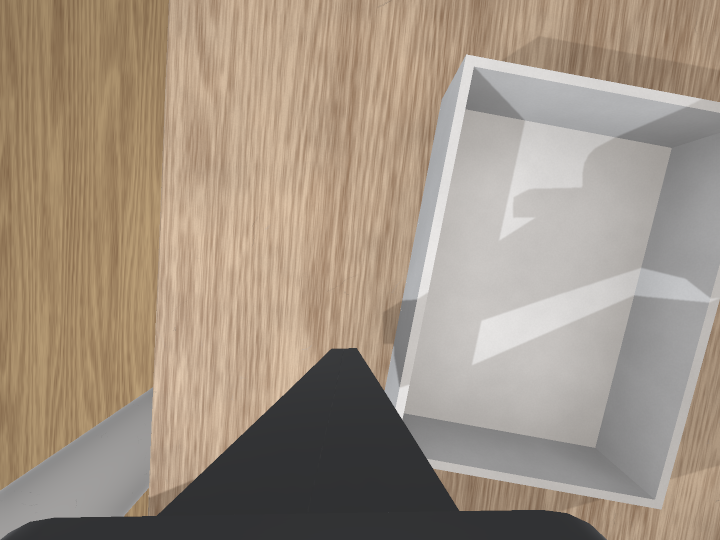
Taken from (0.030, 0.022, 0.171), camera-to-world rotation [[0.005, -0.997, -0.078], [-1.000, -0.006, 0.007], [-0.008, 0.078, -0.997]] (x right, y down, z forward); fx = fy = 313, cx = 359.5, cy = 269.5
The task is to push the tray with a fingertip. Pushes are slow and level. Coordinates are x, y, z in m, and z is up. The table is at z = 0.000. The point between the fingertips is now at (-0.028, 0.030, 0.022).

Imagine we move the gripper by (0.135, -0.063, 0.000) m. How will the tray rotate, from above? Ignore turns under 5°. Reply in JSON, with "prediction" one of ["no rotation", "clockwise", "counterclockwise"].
{"prediction": "clockwise"}
